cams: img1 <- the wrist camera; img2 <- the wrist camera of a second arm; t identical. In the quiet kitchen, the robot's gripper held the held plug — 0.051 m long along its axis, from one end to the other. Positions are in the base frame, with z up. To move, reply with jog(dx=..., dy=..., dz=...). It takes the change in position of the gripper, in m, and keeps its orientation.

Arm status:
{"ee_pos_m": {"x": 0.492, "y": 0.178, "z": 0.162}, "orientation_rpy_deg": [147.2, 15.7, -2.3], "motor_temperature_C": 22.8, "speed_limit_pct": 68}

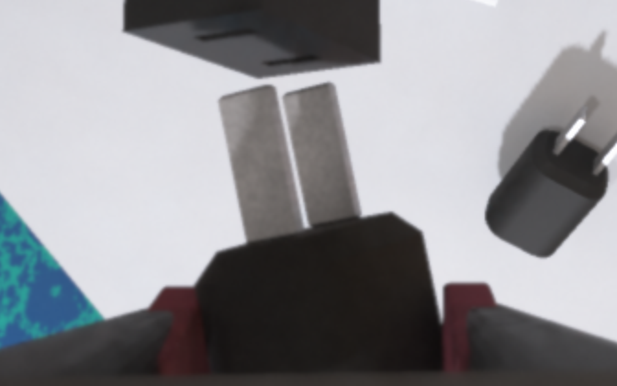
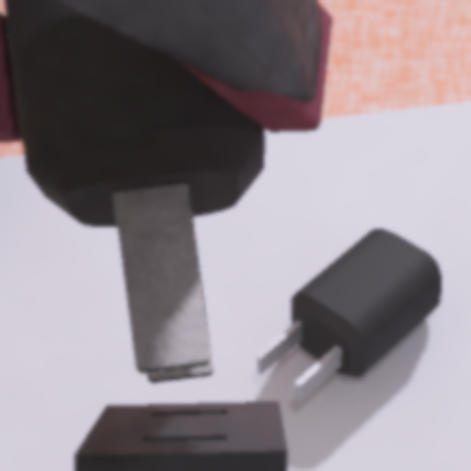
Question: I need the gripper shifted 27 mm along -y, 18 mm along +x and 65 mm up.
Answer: jog(dx=0.018, dy=-0.027, dz=0.065)

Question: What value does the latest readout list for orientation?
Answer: [147.2, 15.7, -2.3]
